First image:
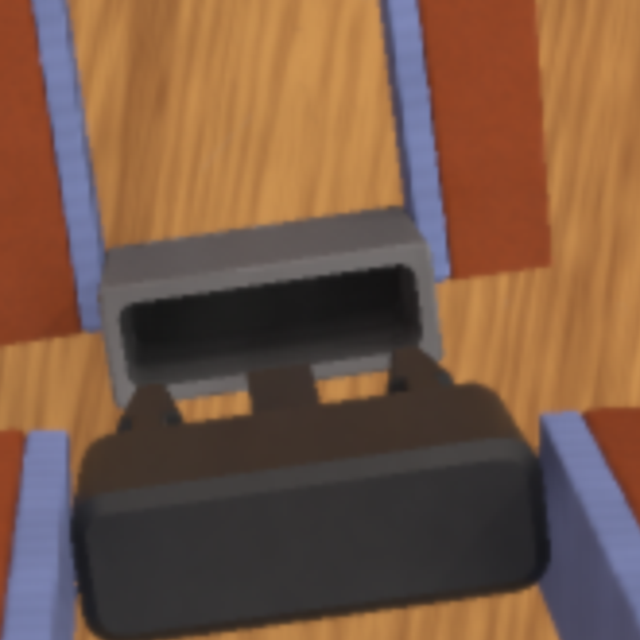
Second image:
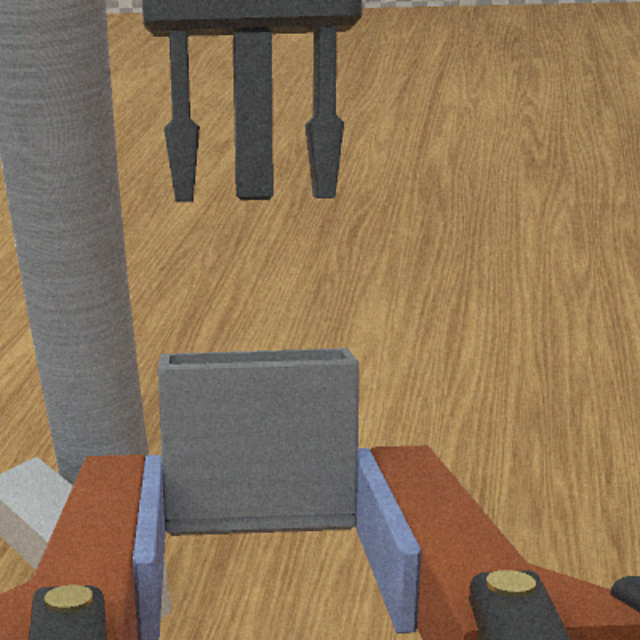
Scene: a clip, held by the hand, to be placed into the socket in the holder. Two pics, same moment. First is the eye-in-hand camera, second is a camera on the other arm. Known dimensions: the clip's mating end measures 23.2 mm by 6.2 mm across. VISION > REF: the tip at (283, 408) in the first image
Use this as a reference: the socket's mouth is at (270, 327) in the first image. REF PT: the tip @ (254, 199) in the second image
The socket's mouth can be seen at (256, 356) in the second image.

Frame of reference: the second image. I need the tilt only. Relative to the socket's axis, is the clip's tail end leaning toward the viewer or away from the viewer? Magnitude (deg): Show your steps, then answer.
If it were straight, the clip would be seen about 88° from end-on
It's seen about 88° from end-on
Its tail end leans 88 - 88 = 0°
Final answer: 0°

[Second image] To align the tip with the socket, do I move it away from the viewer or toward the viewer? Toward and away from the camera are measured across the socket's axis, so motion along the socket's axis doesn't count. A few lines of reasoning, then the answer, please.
Tip at (254, 199), socket at (256, 356)
Gap along the axis ≈ 20.7 mm
Pushed straight in, it lands at (256, 353)
Its miss has a component of 3.1 px away from the viewer
Scale that way ≈ 1.36 px/mm
Offset = 3.1 / 1.36 = 2.3 mm
Final answer: Toward

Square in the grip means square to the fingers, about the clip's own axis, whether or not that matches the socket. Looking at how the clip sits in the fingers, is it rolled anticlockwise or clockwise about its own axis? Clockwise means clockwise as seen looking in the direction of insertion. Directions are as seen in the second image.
Anticlockwise

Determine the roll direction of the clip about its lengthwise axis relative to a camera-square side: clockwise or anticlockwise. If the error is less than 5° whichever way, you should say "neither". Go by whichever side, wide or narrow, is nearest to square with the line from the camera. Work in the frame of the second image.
neither
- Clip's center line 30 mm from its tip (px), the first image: (303, 512)
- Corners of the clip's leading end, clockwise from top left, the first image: (134, 386), (422, 345), (432, 429), (146, 470)
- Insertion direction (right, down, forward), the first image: [0.02, -0.26, 0.97]
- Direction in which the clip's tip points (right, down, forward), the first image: [0.02, -0.26, 0.97]
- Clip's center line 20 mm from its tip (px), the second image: (251, 35)
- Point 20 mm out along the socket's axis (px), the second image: (254, 205)
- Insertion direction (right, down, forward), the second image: [0.03, 0.95, 0.31]
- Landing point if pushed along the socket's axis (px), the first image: (273, 354)
